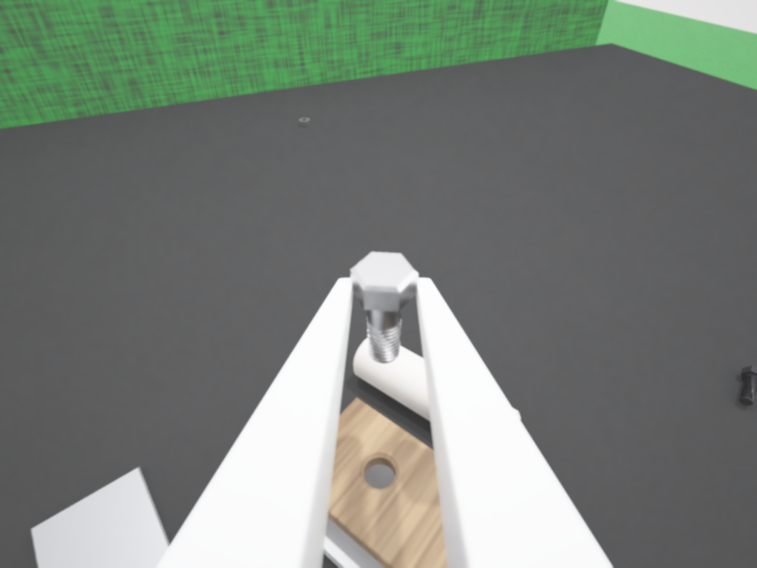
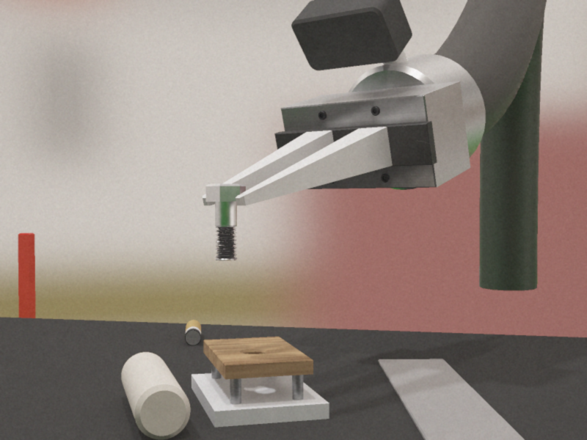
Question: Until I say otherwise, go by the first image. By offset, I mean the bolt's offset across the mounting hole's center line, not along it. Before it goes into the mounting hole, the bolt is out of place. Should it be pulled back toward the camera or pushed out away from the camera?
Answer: Pulled back
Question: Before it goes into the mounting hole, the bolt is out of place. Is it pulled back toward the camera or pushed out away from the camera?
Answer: Pushed out
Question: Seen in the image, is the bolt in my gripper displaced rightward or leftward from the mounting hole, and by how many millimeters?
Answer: Rightward, 2 mm
